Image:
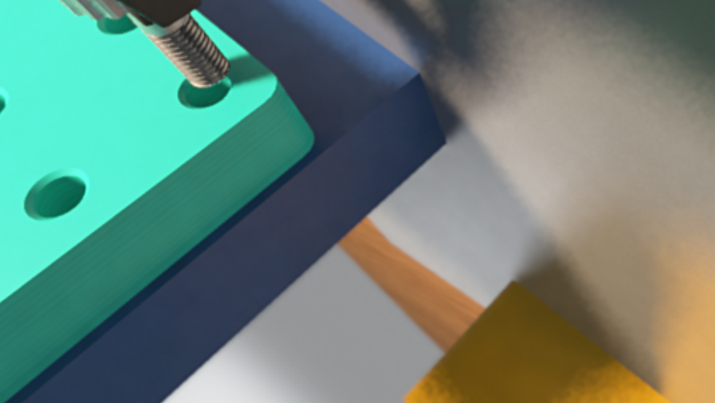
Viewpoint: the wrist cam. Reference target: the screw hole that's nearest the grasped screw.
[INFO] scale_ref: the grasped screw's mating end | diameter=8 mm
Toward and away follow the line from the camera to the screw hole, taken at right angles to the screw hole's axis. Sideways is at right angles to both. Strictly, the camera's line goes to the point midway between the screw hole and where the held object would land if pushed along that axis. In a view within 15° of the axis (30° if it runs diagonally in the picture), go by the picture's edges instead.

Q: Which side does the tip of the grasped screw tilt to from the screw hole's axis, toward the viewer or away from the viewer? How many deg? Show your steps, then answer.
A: If it were straight, the grasped screw would be seen about 47° from end-on
It's seen about 46° from end-on
Its back end leans 47 - 46 = 1° toward the viewer, so its tip points away from the viewer
So: Away, 1°
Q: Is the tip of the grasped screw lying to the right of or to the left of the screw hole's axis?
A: Right
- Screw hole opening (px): [205, 87]
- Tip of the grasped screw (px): [210, 71]
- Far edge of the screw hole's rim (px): [195, 75]
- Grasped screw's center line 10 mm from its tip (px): [182, 39]
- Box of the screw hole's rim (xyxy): [182, 70, 228, 105]
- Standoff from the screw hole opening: 1.7 mm
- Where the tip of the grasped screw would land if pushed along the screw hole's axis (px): [214, 76]
